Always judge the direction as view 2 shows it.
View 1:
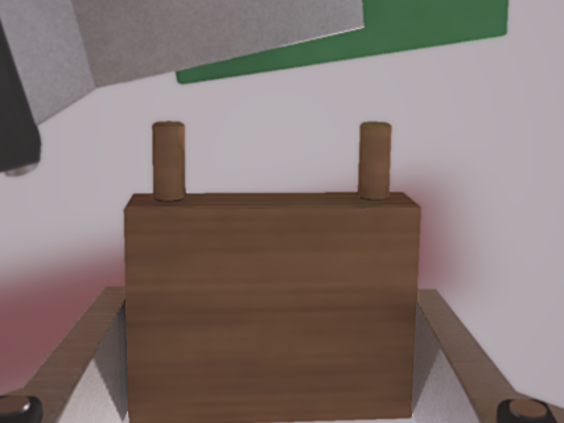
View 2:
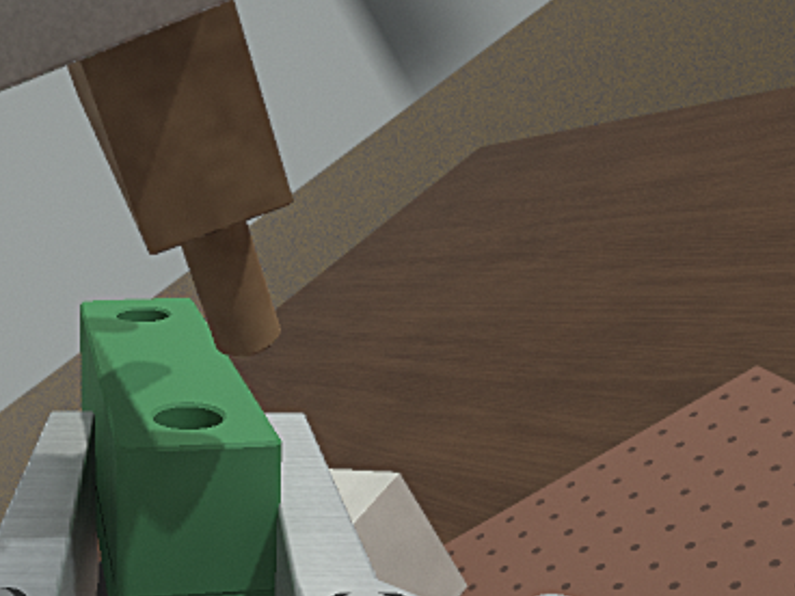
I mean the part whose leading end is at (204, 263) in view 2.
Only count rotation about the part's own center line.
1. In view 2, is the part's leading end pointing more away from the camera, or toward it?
away
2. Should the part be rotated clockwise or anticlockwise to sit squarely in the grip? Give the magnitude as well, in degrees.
anticlockwise, 4°
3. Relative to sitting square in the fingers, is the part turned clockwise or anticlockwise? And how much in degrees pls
clockwise, 4°
